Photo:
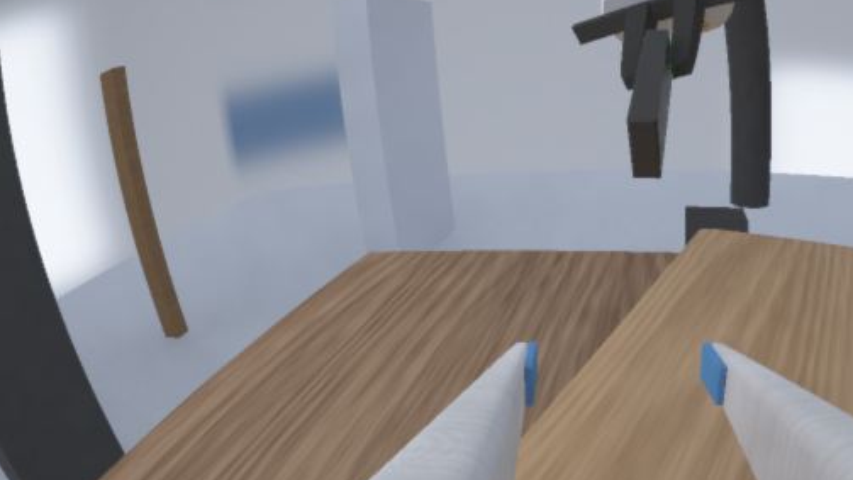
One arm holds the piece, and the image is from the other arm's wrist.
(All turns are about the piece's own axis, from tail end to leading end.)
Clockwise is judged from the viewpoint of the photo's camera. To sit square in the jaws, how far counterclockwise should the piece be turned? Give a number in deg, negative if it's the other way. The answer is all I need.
16
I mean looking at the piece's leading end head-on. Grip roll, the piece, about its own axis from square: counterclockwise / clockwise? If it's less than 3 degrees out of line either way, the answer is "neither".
Clockwise
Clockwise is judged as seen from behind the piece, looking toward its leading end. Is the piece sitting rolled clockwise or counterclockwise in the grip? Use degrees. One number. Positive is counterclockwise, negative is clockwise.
16
